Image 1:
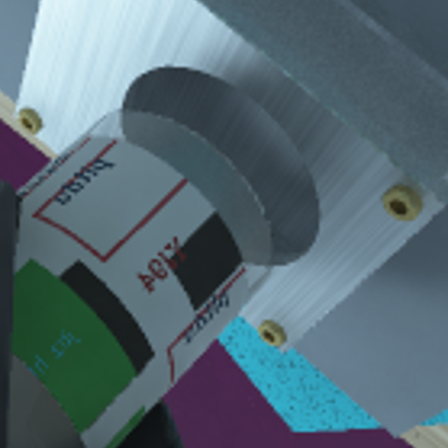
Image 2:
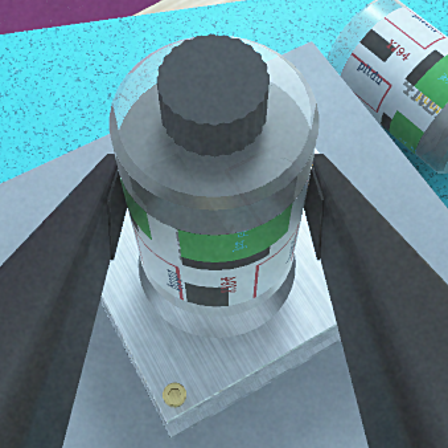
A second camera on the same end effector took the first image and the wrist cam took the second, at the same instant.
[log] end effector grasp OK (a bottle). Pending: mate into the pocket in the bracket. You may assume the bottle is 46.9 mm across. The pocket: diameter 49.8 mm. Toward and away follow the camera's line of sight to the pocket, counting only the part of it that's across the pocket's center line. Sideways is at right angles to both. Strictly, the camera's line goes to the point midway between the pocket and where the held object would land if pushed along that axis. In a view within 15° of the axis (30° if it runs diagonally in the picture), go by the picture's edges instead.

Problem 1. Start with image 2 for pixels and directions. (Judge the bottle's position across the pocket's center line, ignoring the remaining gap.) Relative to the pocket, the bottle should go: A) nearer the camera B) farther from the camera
A
